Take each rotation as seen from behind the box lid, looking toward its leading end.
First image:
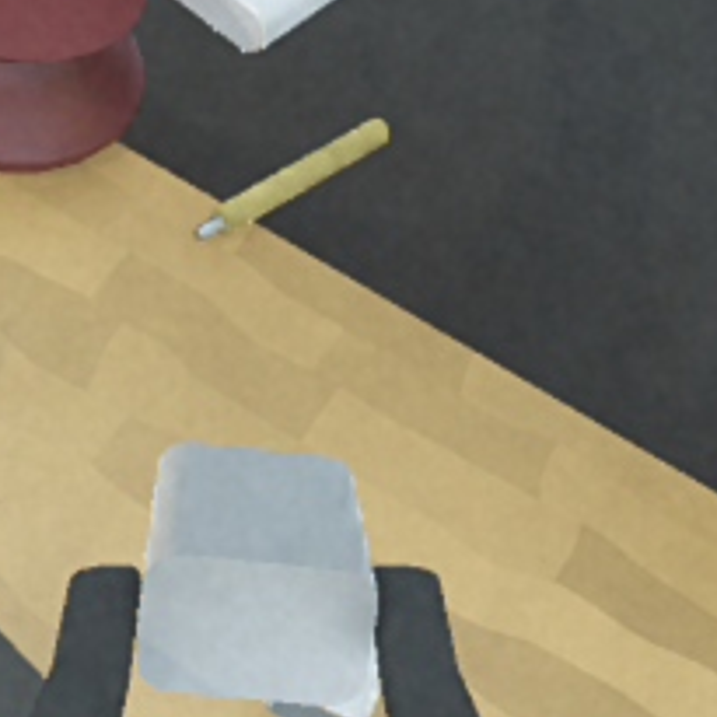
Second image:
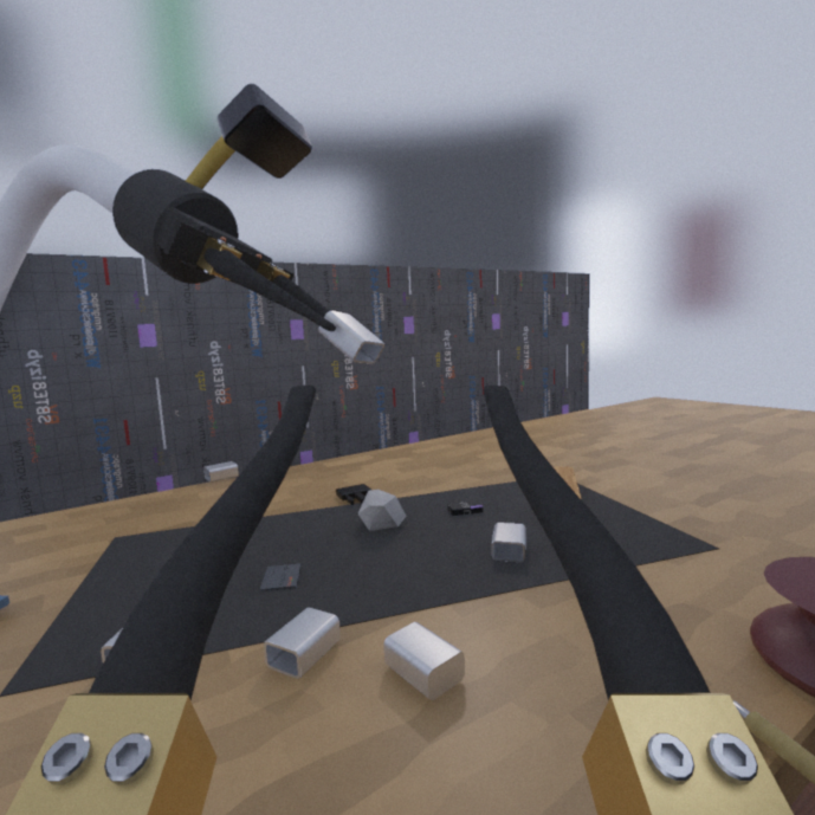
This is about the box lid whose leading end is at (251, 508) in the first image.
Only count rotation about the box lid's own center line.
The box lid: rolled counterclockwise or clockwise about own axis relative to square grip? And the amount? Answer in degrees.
7 degrees clockwise
